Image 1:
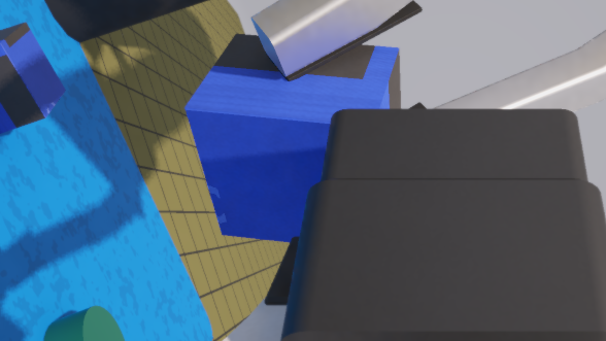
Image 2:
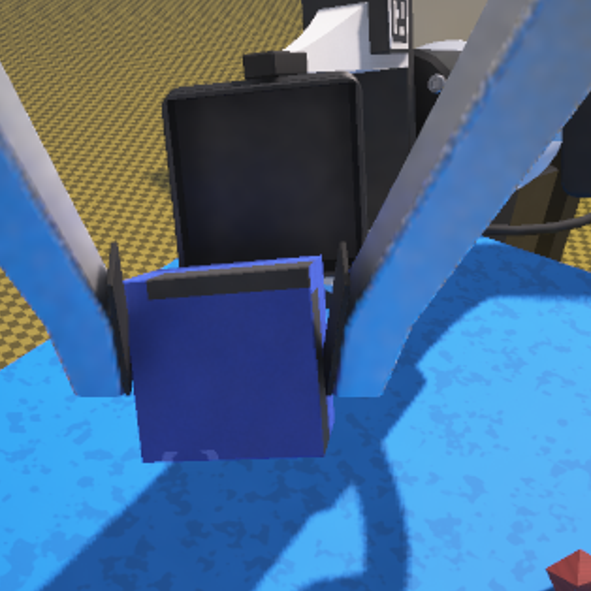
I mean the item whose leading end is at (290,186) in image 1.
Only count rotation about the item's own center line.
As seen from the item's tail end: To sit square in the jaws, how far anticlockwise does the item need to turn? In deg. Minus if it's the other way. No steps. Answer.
-6

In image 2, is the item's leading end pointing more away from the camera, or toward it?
away
